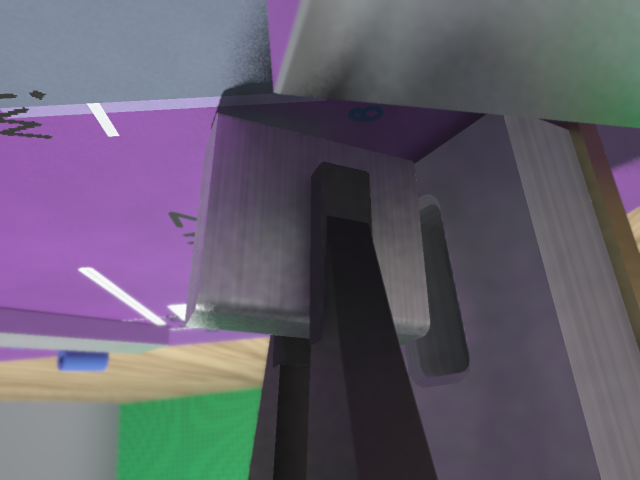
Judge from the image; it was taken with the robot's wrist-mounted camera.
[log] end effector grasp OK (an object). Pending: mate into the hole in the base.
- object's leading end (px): [403, 250]
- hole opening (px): [423, 288]
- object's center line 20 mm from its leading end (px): [310, 234]
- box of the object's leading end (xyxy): [382, 156, 431, 349]
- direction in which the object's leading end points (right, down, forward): [0.93, 0.16, 0.34]
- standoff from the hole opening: 12 mm
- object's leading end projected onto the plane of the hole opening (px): [446, 255]
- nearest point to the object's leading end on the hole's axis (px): [381, 285]
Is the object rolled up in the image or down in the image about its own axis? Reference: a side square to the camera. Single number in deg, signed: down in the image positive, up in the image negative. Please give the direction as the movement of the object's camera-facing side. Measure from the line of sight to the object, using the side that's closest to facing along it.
-27
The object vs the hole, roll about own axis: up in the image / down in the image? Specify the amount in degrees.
2 degrees up
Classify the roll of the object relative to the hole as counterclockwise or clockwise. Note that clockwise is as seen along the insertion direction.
counterclockwise
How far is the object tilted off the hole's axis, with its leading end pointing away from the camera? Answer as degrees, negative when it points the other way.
-11
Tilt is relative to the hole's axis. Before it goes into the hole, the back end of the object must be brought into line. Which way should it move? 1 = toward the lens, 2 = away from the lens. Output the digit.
1
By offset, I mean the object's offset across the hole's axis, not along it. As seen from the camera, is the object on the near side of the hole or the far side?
near
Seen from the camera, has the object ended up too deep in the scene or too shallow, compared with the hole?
Too shallow
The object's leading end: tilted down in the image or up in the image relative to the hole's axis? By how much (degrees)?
3 degrees down
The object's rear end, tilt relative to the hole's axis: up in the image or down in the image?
up
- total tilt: 12 degrees
